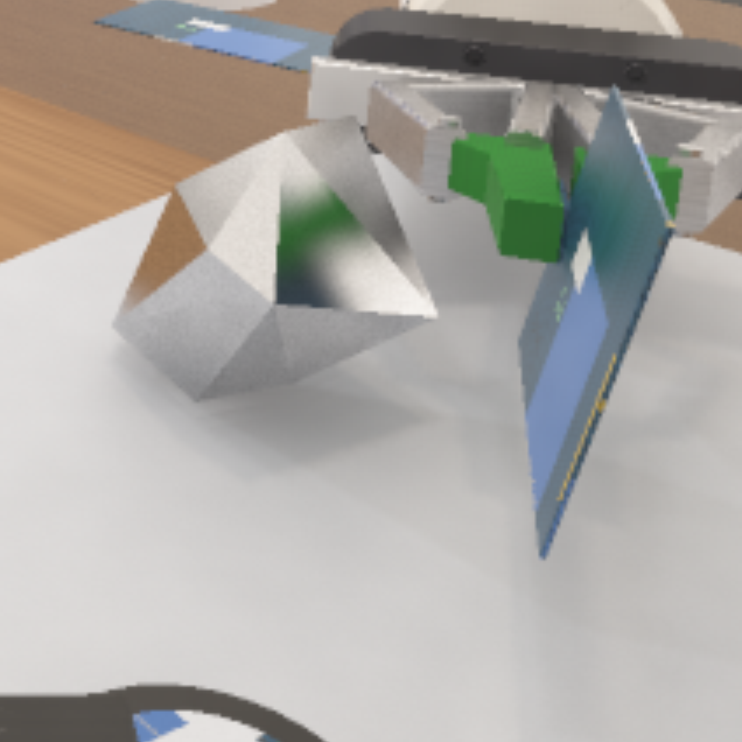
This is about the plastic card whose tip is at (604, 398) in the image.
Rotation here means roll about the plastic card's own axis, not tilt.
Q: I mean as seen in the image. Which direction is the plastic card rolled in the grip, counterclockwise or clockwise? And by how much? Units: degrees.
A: 11° clockwise
